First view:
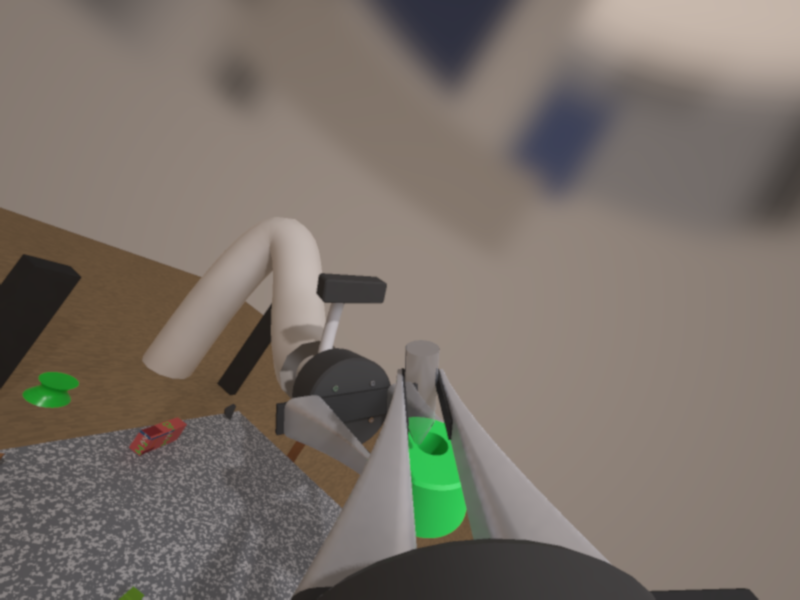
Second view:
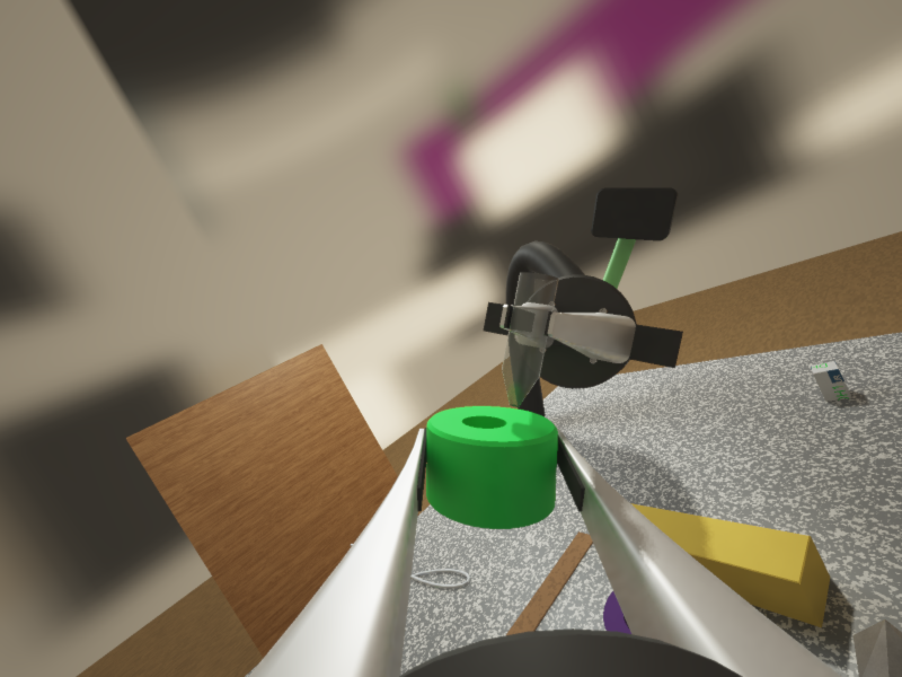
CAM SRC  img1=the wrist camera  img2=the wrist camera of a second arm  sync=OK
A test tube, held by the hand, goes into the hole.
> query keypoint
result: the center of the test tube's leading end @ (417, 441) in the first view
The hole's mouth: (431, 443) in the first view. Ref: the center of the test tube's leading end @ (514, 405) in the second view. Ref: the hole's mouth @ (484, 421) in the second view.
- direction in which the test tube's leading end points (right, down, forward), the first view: [-0.02, 0.94, 0.33]
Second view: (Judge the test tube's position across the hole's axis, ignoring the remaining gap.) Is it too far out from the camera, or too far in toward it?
Too far out from the camera, 4 mm.
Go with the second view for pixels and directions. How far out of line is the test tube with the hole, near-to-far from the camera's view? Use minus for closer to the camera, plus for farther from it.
+4 mm
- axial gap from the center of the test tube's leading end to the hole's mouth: 7 mm
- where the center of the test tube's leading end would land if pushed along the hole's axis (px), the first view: (415, 451)
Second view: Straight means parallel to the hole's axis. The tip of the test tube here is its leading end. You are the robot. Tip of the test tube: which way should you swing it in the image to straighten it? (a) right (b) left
a
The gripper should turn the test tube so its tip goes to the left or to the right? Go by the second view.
So the tip goes to the right.
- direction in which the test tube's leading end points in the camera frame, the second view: [-0.18, 0.98, 0.06]
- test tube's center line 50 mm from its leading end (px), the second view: (535, 293)
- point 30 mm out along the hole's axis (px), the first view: (442, 398)
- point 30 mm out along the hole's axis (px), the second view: (485, 353)
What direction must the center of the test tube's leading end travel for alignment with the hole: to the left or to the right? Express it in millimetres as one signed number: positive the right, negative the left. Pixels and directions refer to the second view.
-13
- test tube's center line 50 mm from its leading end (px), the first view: (421, 361)
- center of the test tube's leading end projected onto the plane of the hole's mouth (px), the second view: (513, 420)
